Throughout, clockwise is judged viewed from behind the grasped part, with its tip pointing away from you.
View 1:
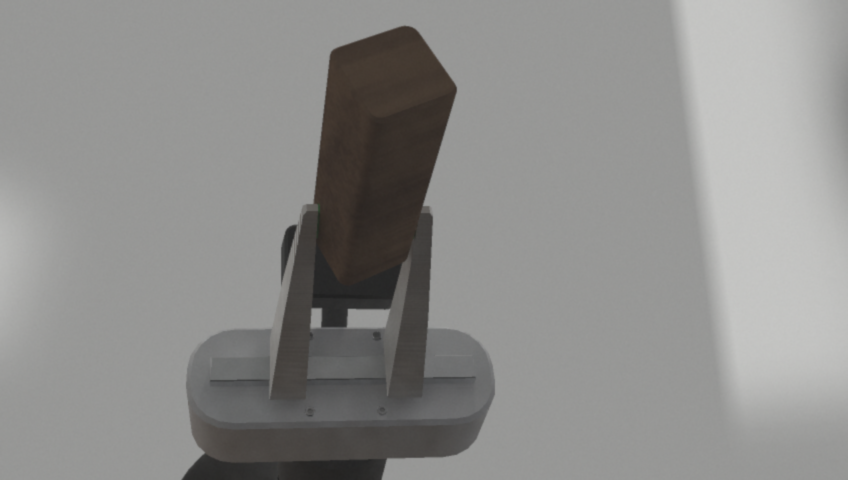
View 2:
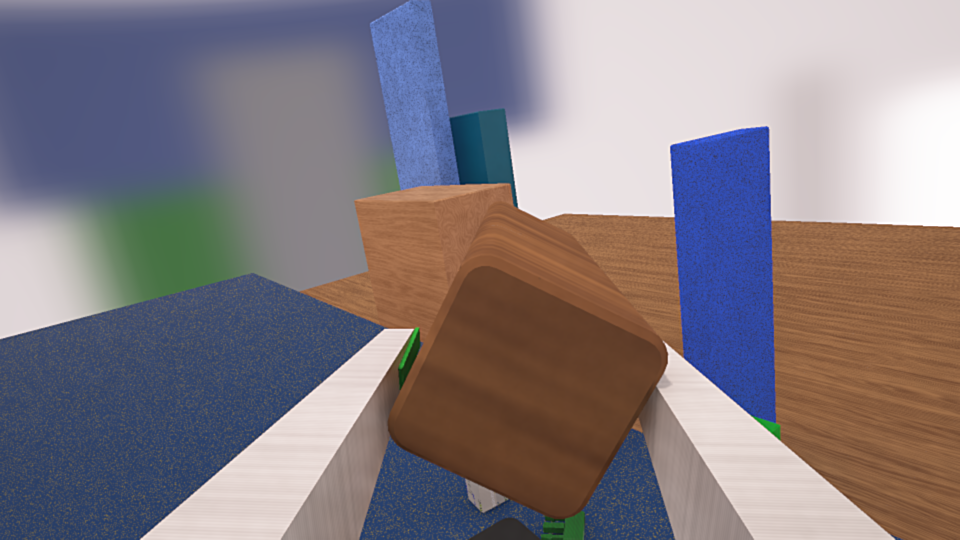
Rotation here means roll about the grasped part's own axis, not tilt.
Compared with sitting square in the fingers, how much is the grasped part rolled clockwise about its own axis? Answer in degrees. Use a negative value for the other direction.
26
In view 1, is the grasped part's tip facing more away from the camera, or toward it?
toward
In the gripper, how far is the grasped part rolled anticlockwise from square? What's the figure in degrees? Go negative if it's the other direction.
-26
